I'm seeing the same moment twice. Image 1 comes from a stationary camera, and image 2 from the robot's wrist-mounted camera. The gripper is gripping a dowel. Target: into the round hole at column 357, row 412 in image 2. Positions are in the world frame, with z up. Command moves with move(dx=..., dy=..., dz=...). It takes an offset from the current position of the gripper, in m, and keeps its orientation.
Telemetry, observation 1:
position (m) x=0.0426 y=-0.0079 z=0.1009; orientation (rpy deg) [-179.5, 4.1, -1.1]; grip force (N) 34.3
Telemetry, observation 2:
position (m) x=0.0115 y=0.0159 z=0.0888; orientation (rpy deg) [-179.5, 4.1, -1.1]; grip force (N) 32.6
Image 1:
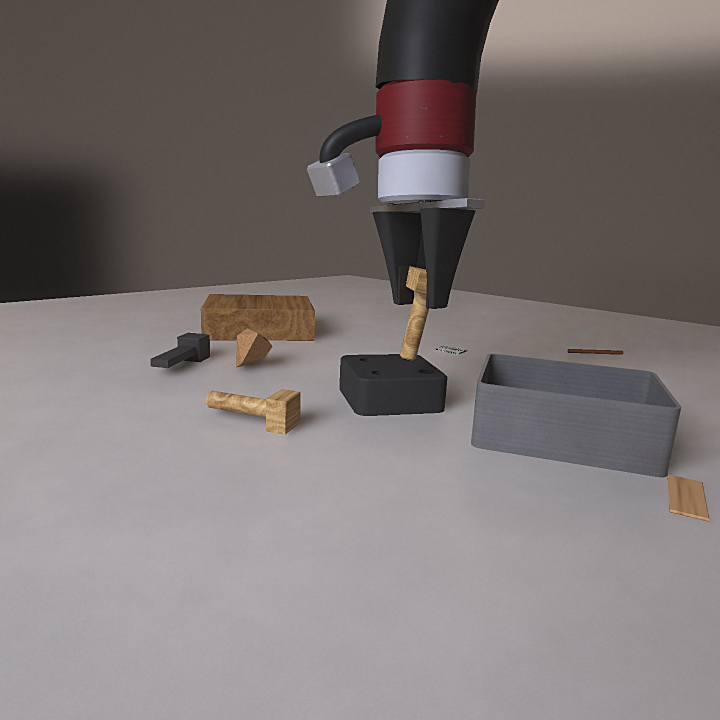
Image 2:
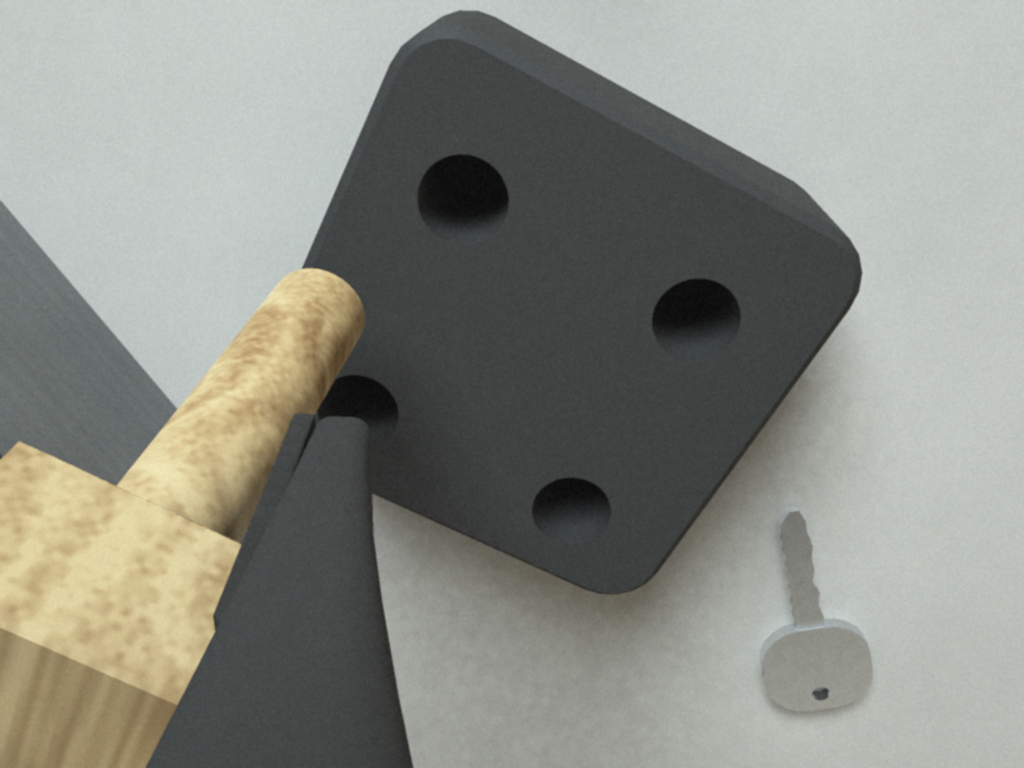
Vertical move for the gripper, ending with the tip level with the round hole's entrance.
move(dx=0.0000, dy=0.0000, dz=-0.0152)
